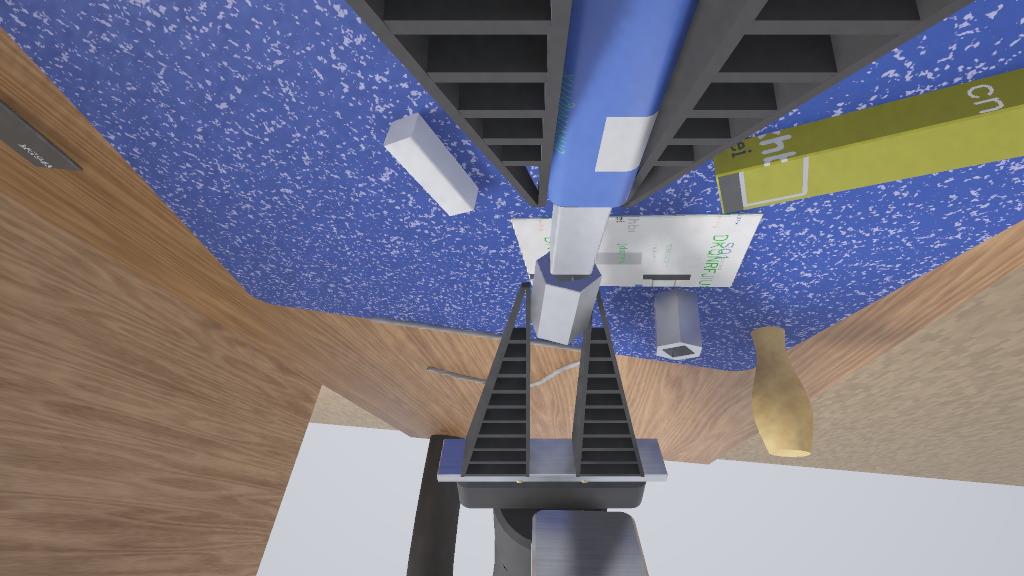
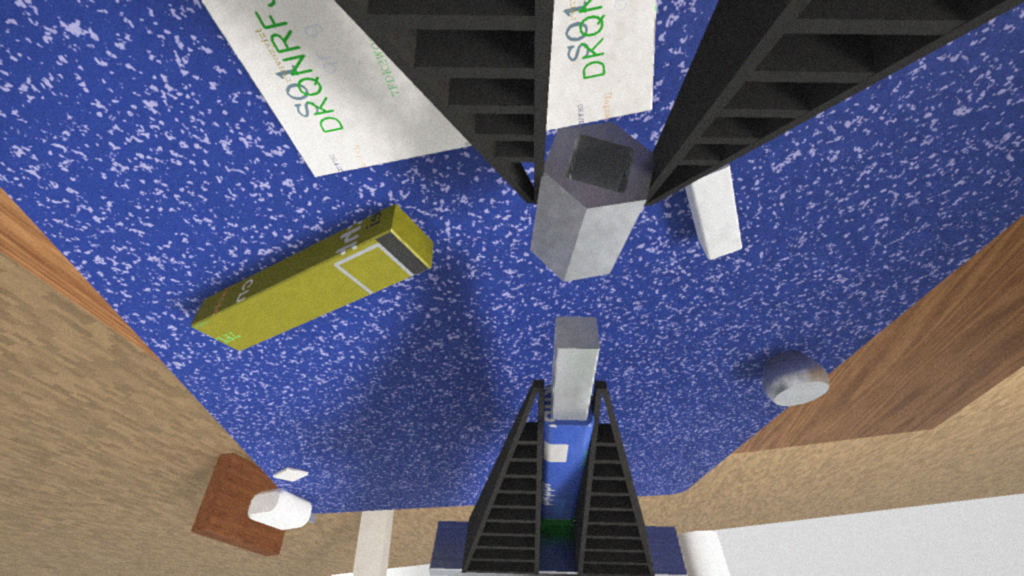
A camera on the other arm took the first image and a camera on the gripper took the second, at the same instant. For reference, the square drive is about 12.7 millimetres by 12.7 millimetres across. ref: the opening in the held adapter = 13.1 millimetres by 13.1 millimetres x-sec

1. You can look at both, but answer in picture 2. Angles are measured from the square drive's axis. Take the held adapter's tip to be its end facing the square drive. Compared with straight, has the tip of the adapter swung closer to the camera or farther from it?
farther
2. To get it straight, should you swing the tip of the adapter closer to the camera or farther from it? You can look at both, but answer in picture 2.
closer
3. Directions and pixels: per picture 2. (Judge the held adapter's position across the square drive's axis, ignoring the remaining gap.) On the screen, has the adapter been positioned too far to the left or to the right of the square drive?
It has been positioned too far to the left.
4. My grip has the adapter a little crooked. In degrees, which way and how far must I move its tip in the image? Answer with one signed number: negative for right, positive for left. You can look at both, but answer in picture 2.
-7°
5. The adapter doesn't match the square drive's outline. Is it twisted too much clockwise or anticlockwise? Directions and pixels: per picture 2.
clockwise
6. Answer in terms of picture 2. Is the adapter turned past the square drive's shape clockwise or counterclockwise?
clockwise
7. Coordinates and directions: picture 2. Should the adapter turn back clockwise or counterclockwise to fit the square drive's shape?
counterclockwise
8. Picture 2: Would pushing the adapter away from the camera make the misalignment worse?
Yes
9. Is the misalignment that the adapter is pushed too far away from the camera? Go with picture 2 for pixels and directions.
Yes
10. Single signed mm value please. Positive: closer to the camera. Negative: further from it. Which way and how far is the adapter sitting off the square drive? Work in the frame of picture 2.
-8.6
